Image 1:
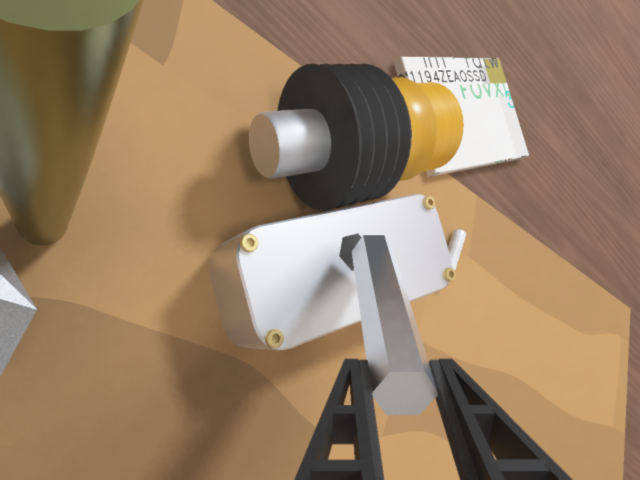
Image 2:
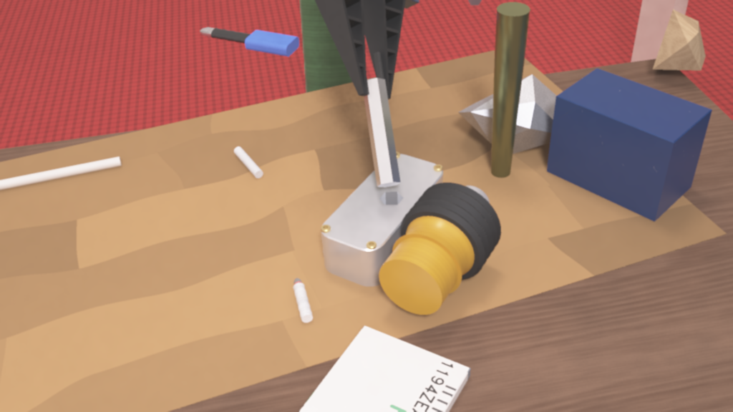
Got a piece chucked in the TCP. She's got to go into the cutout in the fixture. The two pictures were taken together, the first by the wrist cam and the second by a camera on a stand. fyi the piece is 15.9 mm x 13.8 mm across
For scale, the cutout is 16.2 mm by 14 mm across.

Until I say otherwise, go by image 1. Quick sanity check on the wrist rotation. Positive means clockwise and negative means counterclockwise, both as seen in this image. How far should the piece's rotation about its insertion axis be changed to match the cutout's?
-7°

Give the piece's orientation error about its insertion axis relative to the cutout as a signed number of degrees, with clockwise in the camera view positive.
7°

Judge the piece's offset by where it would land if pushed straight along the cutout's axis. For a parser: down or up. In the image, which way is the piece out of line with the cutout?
down

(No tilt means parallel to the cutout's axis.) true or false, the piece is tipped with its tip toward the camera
false

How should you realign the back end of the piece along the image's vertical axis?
Tilt it up

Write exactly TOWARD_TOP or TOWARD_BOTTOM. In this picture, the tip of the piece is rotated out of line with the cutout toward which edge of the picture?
TOWARD_TOP
